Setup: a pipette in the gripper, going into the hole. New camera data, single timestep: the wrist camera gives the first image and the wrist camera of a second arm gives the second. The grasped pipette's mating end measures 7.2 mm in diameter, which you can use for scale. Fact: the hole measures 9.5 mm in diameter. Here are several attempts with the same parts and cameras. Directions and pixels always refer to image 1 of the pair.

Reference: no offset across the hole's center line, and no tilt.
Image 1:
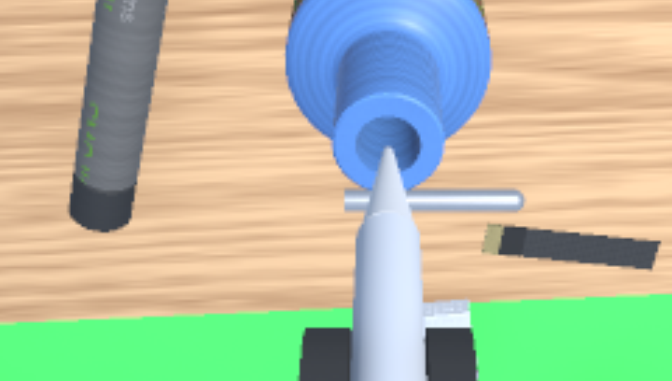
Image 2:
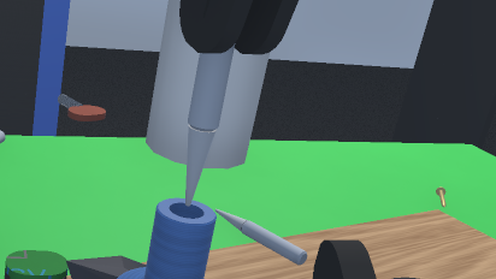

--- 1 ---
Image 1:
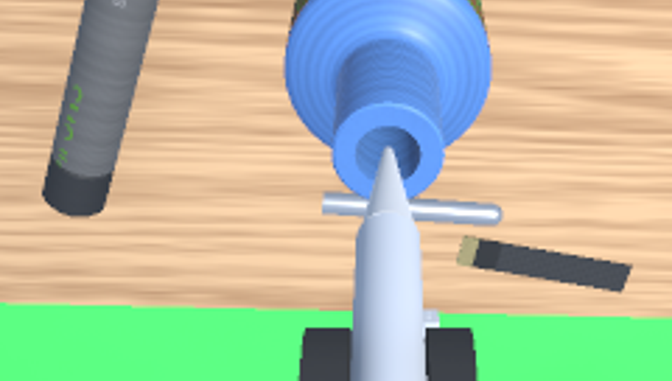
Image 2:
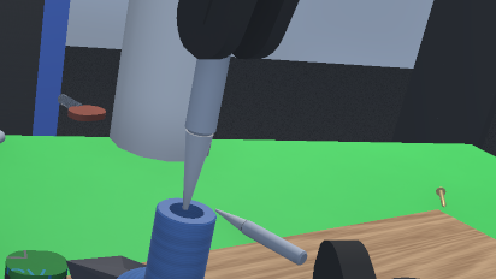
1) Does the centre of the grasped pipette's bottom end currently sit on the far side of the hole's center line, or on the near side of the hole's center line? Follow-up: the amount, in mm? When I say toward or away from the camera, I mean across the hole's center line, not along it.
near side, 0.7 mm

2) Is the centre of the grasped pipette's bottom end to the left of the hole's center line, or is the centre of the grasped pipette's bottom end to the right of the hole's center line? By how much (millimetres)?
0.0 mm

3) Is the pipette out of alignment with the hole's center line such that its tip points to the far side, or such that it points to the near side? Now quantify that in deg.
0.0°
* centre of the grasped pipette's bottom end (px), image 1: (388, 151)
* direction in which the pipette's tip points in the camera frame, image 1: [0.00, -0.56, 0.83]
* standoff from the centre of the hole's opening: 0.1 mm

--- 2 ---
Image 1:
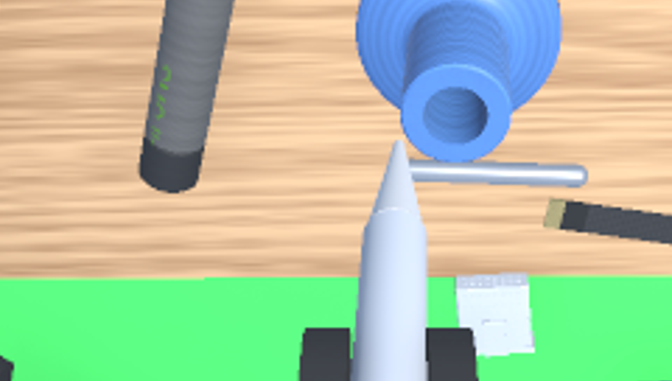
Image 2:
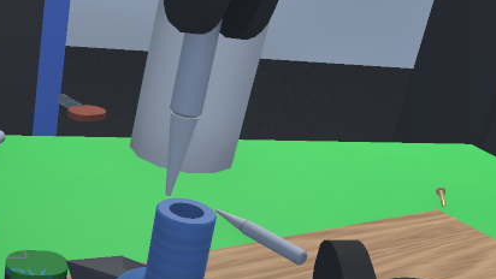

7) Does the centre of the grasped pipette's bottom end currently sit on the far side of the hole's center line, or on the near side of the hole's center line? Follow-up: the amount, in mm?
far side, 1.9 mm

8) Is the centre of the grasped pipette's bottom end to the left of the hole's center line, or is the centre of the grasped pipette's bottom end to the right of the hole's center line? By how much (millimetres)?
left, 7.8 mm

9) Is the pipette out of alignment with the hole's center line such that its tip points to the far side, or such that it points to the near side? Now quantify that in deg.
far side, 0.1°
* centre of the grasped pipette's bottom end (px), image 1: (398, 144)
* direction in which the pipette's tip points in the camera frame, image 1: [0.03, -0.58, 0.81]
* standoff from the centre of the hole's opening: 6.0 mm

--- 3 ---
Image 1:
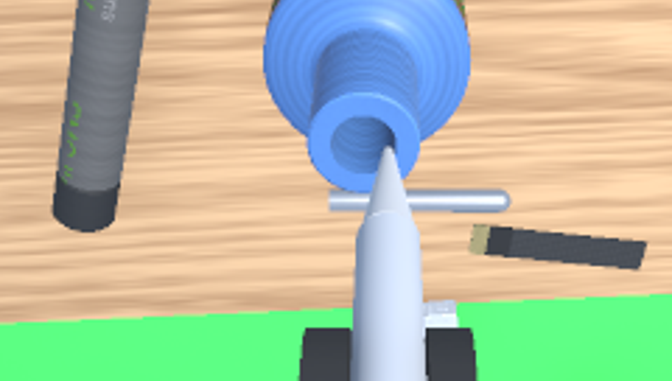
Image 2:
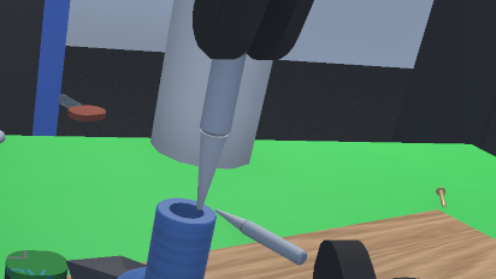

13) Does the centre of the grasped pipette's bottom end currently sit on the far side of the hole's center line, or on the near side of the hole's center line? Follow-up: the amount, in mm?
far side, 0.6 mm

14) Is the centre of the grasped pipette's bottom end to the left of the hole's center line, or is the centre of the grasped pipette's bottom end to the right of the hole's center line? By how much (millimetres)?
right, 3.5 mm

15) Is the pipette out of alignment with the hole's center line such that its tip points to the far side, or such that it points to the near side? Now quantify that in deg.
0.0°
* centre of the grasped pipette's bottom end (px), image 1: (388, 151)
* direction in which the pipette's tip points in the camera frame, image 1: [0.00, -0.56, 0.83]
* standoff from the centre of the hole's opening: 0.5 mm
